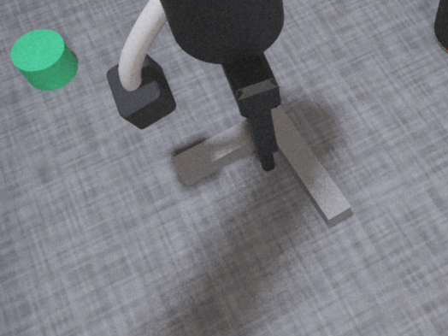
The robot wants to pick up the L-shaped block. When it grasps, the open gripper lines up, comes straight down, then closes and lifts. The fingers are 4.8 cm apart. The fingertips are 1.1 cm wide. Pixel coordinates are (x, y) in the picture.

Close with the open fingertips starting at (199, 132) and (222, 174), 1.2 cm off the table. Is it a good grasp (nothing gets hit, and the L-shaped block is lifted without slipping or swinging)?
Yes
